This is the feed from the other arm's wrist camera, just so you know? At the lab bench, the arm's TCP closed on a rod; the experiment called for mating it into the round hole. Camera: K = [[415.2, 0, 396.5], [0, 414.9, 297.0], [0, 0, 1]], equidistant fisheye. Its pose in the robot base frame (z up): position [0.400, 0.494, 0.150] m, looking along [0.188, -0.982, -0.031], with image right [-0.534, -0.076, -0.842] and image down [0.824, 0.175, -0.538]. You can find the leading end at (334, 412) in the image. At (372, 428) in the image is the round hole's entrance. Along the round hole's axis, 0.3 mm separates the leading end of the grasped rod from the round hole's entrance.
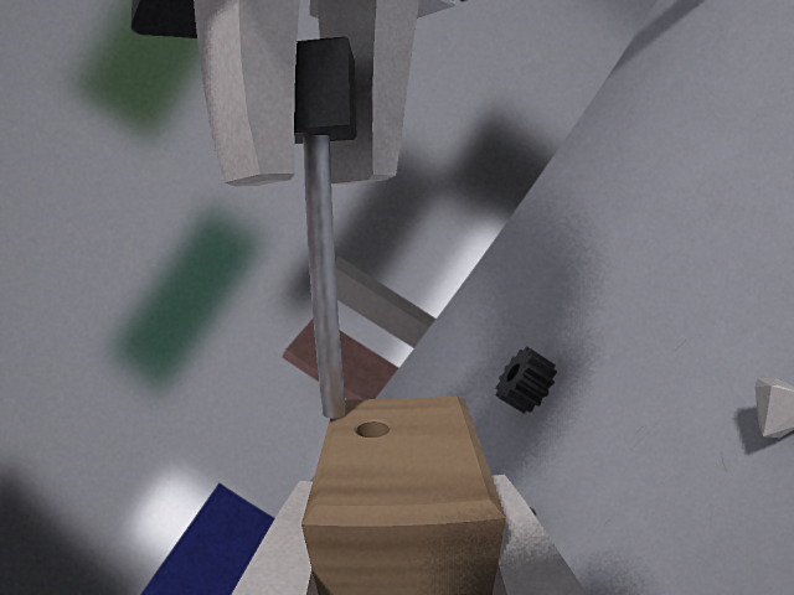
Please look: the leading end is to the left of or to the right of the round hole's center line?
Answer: Left
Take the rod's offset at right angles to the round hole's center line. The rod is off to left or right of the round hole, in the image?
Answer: Left
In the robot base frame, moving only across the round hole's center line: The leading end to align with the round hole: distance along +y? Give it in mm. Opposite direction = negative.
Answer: 4.0
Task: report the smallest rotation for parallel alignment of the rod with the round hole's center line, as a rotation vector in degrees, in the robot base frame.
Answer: [0, 0, 0]
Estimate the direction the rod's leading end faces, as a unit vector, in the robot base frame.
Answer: [0.83, -0.05, -0.56]
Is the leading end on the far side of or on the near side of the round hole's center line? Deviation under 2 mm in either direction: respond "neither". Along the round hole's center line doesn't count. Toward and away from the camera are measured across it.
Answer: Far side
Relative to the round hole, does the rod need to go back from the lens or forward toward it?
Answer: Forward toward the lens, 5.4 mm.
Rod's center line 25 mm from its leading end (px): (322, 266)
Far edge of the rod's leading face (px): (334, 407)
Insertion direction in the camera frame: [0.03, 0.97, 0.23]
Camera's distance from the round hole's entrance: 6.7 cm
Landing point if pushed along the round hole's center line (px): (334, 414)
